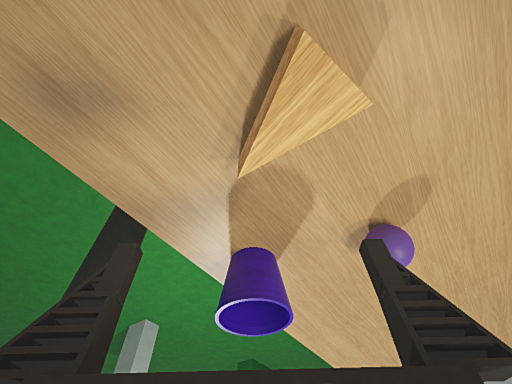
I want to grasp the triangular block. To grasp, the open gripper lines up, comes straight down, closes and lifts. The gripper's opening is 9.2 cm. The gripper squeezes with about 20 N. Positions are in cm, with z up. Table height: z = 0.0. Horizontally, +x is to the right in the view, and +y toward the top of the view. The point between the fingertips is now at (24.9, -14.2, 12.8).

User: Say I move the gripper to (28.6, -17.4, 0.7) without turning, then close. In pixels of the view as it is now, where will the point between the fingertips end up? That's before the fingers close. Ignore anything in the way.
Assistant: (294, 158)

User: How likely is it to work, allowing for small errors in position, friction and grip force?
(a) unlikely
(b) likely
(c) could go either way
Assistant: c
